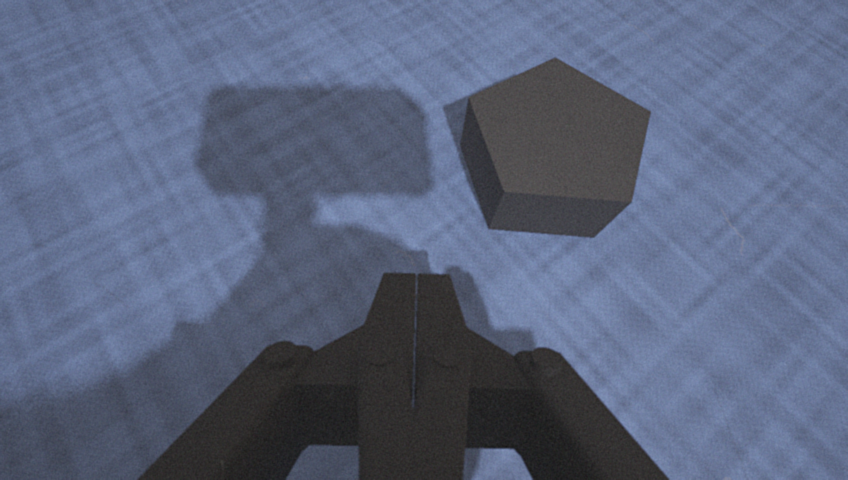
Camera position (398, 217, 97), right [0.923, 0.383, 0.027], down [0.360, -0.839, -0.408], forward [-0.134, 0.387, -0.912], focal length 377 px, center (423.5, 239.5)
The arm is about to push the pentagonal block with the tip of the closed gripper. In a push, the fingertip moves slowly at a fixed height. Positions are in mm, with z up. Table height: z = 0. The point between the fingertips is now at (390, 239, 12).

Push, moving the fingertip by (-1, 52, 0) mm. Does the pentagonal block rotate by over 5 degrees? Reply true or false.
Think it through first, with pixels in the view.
The push goes from (416, 299) to (485, 132).
In the view, it goes mostly up.
The center of mass is at (548, 152). Projected to the push's height, it's at (550, 148).
The push's line passes left of the center of mass.
Pushing up, left of the center of mass, turns it clockwise.
Answer: true
